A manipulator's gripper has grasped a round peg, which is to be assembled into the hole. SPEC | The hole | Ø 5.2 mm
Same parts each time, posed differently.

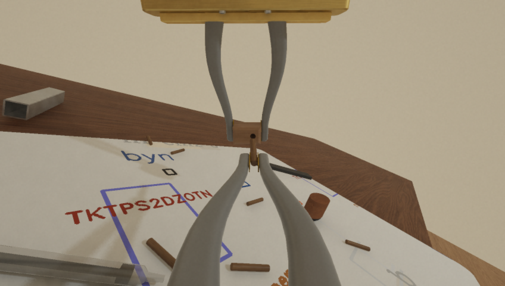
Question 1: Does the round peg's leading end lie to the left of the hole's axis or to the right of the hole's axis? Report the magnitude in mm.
0 mm
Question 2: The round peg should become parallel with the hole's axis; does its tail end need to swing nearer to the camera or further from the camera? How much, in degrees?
11° nearer
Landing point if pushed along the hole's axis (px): (252, 132)

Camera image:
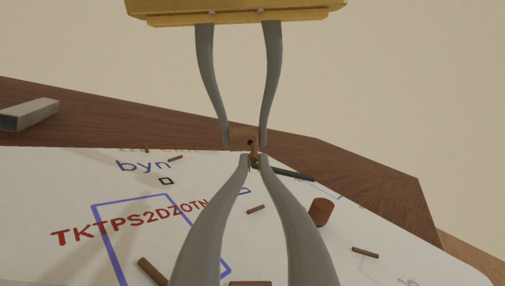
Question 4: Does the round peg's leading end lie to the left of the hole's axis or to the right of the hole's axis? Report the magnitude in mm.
3 mm right
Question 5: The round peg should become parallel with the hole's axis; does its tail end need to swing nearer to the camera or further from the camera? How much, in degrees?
0°
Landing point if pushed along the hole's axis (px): (253, 140)

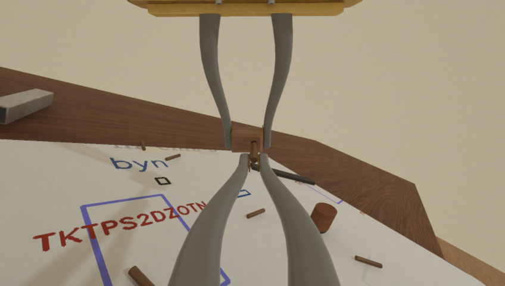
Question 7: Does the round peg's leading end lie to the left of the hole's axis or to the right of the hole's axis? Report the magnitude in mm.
0 mm
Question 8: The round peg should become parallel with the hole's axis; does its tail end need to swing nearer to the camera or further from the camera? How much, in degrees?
0°
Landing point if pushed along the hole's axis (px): (253, 143)

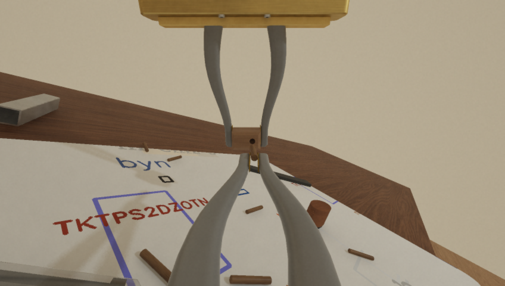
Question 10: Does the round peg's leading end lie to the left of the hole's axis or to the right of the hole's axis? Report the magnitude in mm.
0 mm
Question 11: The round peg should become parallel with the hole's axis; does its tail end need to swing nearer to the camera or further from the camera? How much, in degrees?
5° further
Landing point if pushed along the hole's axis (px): (252, 141)

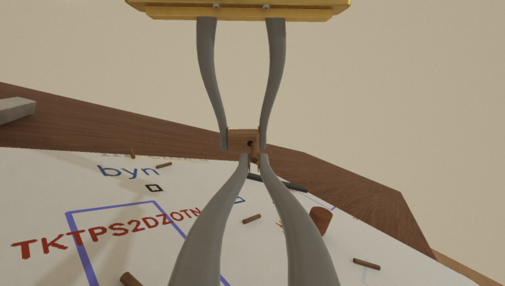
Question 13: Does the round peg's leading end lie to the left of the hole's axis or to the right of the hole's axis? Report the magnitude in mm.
3 mm right
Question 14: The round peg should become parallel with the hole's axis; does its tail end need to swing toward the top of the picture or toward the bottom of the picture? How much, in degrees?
4° up
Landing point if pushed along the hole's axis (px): (253, 143)

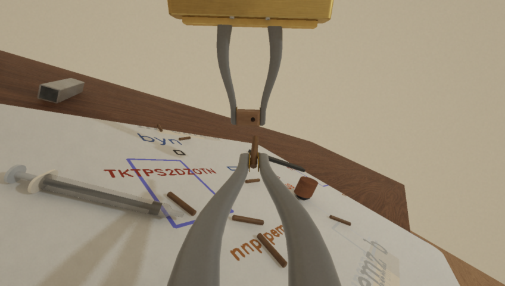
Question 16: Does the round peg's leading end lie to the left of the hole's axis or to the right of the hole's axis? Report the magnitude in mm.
2 mm right
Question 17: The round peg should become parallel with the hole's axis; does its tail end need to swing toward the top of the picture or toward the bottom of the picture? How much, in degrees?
22° up
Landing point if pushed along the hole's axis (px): (254, 121)

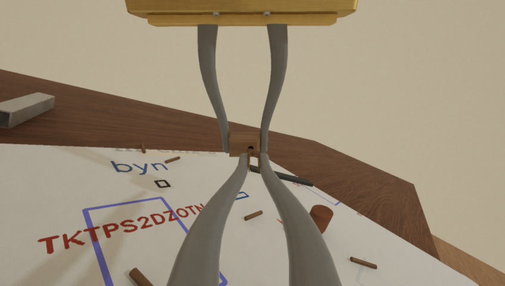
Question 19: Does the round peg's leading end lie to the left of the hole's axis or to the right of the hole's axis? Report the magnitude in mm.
1 mm left
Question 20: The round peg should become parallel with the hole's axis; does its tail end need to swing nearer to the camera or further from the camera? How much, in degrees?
18° further
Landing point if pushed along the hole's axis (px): (249, 148)

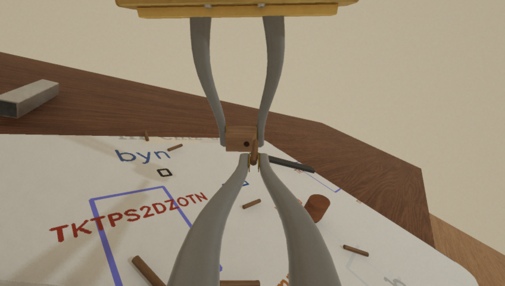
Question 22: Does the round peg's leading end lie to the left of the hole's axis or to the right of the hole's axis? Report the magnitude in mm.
7 mm right
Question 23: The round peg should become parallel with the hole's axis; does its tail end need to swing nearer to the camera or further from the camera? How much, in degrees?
3° nearer
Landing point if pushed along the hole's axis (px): (256, 138)
